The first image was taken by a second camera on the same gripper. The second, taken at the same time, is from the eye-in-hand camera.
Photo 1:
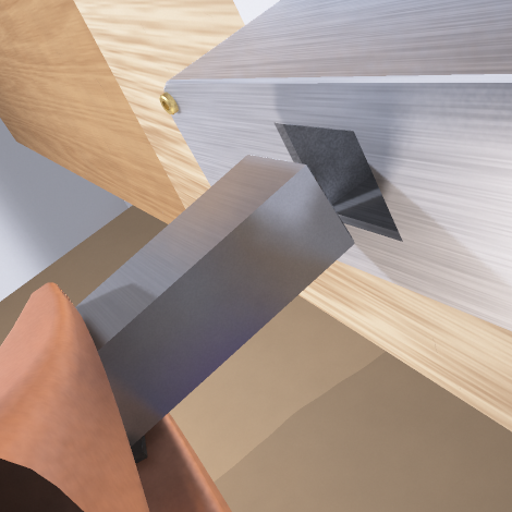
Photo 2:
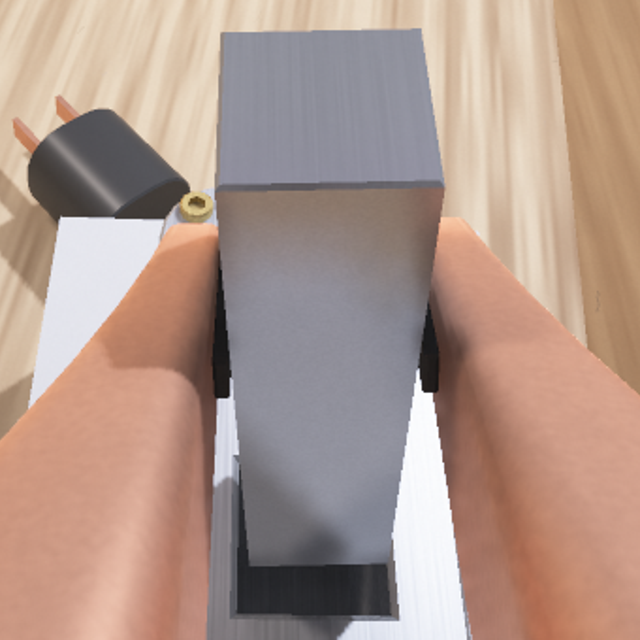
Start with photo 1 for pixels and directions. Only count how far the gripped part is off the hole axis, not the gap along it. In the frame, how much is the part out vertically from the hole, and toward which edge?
1.1 mm, toward the top edge

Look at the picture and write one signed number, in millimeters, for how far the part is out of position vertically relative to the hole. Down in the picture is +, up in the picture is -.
-1.1 mm

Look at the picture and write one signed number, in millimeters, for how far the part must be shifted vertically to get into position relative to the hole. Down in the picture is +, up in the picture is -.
+1.1 mm

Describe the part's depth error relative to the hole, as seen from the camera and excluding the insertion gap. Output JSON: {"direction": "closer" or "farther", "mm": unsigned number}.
{"direction": "farther", "mm": 1.9}

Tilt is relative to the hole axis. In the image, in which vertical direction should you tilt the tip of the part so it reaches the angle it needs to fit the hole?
Down

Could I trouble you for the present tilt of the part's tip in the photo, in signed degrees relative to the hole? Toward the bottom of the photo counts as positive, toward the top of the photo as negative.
-5°

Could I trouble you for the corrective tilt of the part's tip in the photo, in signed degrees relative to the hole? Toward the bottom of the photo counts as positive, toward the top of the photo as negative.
+5°
